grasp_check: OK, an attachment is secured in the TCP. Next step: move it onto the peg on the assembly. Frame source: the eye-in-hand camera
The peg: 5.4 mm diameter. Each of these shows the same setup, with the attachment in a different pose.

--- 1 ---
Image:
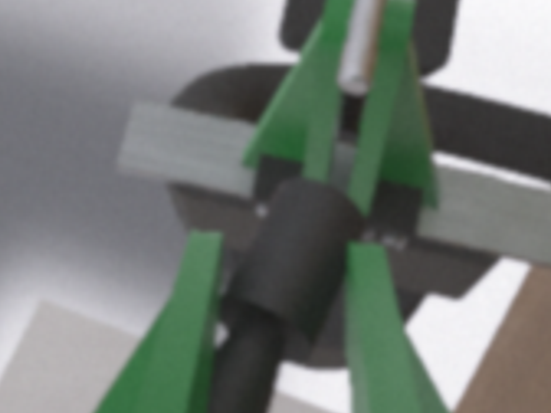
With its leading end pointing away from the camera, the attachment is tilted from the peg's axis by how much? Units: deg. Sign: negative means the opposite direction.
11

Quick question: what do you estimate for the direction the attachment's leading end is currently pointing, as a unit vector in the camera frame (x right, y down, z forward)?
[0.47, -0.65, 0.60]

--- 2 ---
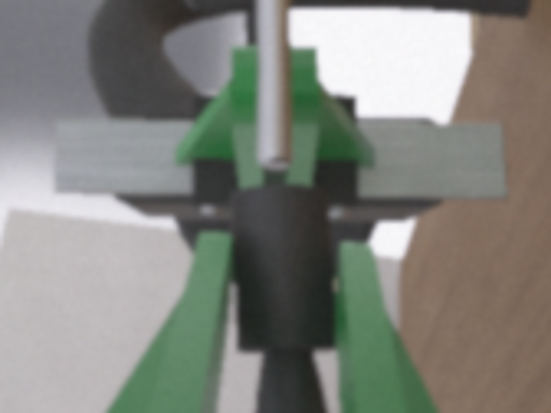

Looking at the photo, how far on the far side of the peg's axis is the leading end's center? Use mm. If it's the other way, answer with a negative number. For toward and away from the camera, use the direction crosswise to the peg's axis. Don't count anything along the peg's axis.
-7.1

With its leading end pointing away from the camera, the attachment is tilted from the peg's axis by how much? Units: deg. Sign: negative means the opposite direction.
-1

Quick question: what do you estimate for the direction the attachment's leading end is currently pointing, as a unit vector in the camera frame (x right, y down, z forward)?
[-0.01, -0.93, 0.38]

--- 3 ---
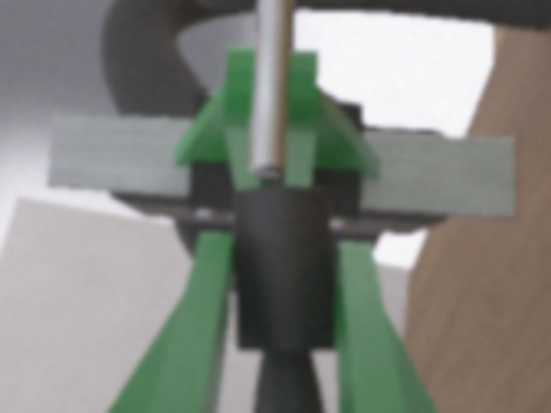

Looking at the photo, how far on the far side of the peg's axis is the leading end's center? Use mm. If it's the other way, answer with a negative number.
1.0

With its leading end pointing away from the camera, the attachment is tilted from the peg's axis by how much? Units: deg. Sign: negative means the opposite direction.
-4

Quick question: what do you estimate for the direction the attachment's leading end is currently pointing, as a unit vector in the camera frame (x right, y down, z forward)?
[0.00, -0.94, 0.33]

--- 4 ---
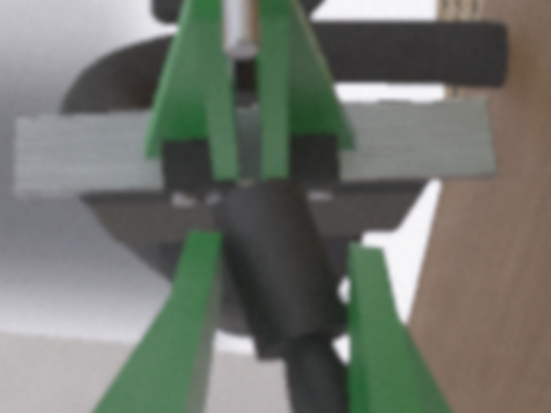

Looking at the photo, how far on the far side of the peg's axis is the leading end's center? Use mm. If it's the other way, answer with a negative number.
17.5

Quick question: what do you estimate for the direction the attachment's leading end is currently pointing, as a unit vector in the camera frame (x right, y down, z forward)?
[-0.27, -0.82, 0.50]

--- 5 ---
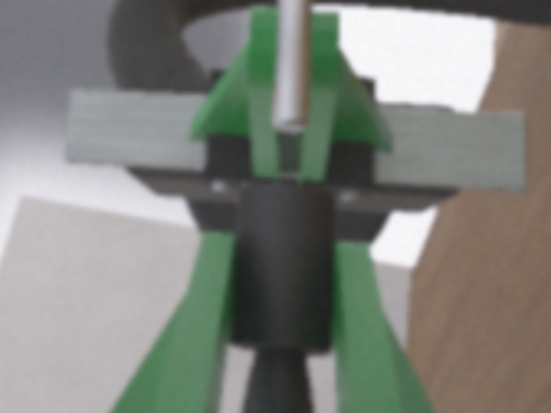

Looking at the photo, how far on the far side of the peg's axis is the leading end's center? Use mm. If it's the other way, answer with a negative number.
0.0

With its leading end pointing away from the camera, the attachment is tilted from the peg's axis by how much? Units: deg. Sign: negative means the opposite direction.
0

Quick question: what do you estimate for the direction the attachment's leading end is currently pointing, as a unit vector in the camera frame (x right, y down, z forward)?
[0.09, -0.91, 0.39]

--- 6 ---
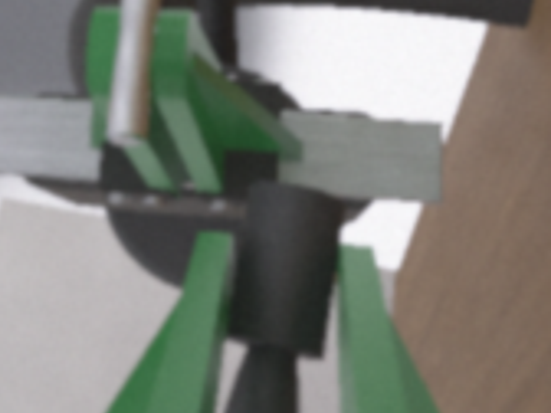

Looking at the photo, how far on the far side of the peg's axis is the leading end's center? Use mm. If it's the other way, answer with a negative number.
14.3

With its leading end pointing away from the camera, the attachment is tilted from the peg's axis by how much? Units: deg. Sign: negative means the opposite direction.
-1

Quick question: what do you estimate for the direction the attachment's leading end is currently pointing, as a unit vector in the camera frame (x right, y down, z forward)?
[0.21, -0.90, 0.37]

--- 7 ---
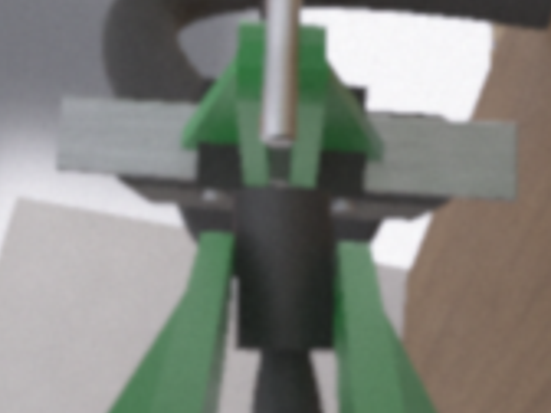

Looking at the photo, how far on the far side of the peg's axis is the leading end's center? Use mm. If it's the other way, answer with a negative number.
-1.1

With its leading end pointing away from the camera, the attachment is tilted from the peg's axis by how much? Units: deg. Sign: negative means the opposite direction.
-3

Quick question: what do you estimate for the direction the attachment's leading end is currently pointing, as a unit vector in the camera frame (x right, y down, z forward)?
[0.02, -0.94, 0.35]

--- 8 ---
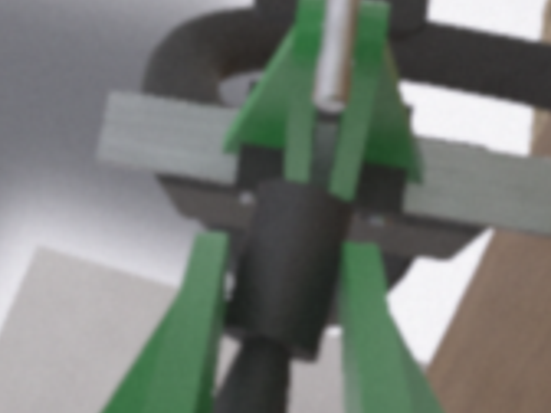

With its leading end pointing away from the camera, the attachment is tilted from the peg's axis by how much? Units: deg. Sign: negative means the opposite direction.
0

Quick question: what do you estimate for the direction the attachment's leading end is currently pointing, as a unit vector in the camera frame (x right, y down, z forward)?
[0.31, -0.85, 0.42]
